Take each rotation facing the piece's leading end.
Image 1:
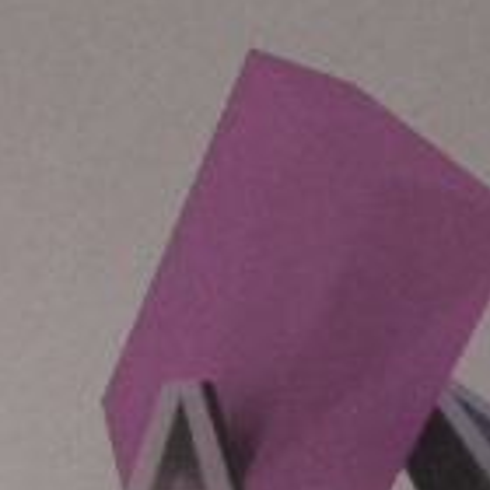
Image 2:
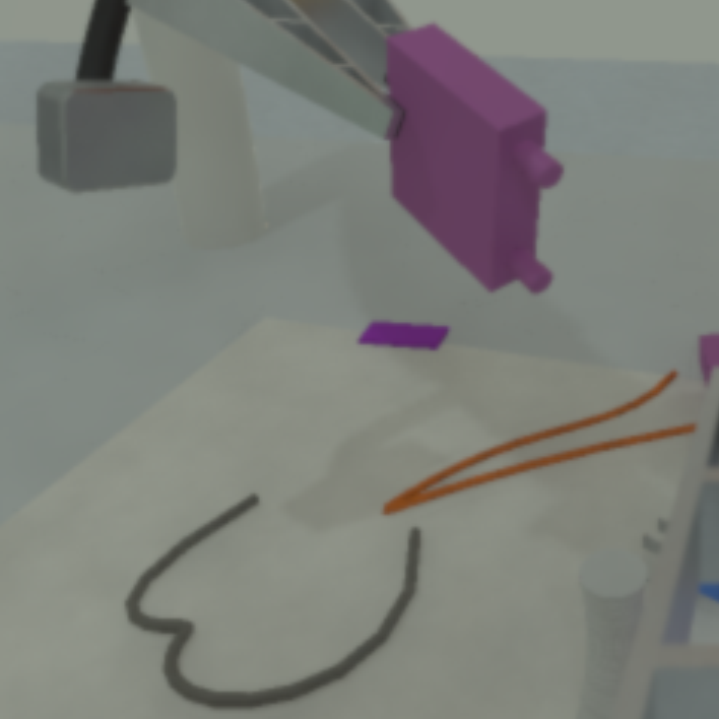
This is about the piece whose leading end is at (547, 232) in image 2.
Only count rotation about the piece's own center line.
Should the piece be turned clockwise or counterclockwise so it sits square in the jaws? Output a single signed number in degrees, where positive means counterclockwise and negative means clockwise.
-21

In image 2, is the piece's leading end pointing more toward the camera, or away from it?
Toward
